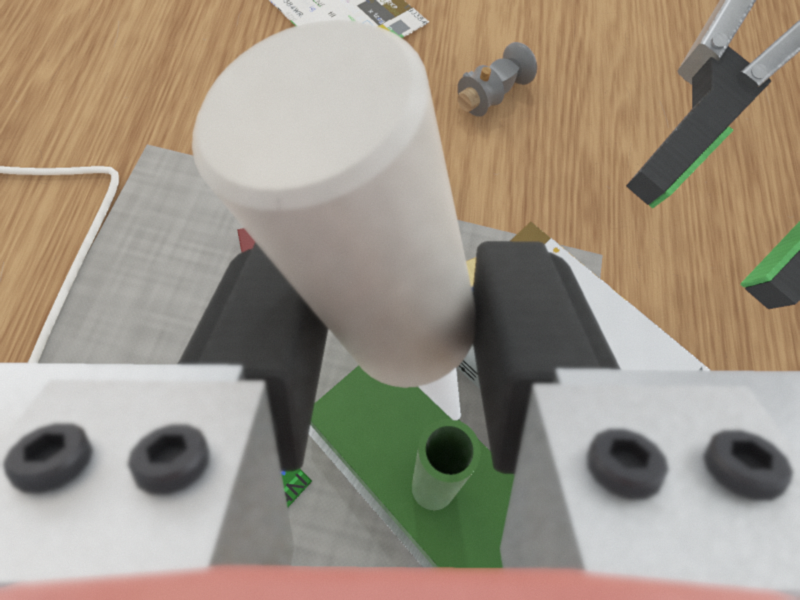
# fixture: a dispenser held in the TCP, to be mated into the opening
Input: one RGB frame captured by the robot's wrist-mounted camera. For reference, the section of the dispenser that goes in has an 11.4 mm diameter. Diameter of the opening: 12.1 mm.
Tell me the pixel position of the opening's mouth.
(449, 449)
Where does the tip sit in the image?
(455, 415)
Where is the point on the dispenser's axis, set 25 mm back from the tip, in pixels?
(438, 381)
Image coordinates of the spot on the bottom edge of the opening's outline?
(450, 474)
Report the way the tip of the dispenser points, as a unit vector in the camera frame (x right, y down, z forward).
[0.21, 0.44, 0.87]
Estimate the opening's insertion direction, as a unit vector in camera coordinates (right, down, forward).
[-0.01, 0.45, 0.89]
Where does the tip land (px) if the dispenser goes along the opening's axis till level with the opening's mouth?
(448, 432)
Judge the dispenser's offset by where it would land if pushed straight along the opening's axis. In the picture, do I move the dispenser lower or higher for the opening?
Move it lower in the picture.
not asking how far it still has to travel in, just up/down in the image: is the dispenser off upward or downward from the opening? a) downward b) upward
b
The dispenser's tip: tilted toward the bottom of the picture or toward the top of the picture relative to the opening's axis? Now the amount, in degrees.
0 deg
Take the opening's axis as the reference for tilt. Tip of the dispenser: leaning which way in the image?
Right
